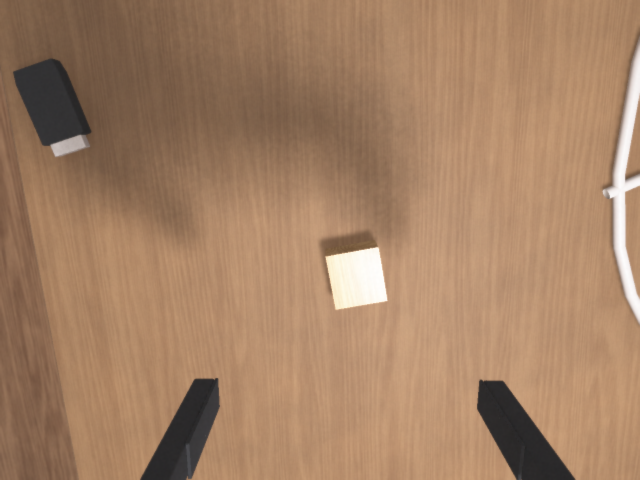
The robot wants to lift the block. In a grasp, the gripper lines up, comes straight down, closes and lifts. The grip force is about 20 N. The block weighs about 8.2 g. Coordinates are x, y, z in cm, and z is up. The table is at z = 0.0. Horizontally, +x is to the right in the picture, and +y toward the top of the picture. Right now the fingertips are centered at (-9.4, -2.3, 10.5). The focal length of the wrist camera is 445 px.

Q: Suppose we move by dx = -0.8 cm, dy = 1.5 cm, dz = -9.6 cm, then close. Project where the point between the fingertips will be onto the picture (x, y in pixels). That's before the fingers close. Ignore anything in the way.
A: (325, 267)

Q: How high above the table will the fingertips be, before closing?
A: 0.8 cm

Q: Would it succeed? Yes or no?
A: Yes
